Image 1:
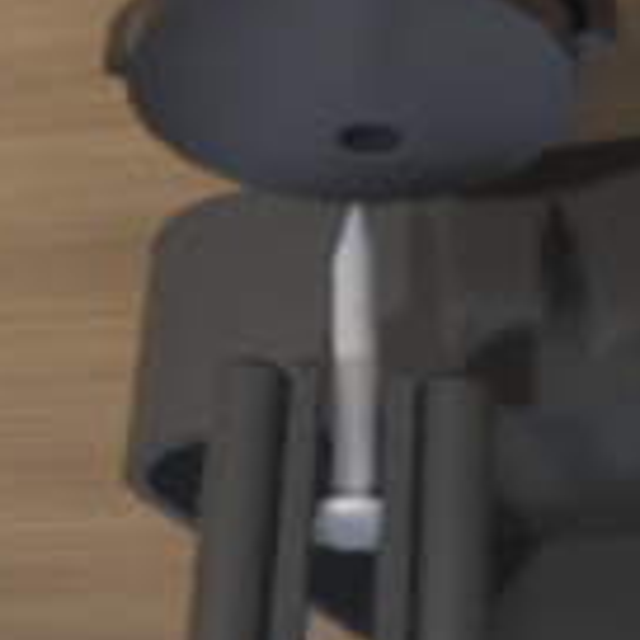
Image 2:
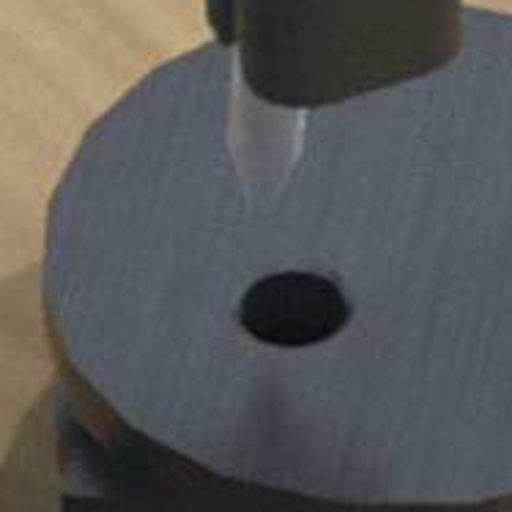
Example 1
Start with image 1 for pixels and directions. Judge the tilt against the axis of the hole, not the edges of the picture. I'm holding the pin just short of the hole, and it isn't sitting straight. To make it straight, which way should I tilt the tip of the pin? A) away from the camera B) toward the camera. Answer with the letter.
B
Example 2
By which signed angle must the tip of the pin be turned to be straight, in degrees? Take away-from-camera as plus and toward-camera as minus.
-4°
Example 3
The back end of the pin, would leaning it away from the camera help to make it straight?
Yes
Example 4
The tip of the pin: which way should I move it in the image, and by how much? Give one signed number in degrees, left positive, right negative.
-2°
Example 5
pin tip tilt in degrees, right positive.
-2
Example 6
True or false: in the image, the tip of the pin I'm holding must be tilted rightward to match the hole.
True
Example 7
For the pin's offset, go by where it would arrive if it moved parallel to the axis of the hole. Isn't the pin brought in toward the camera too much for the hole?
No
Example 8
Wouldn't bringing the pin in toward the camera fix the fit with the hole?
Yes
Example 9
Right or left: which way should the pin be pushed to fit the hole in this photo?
It should be pushed to the right.
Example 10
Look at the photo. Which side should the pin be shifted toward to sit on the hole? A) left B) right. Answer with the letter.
B
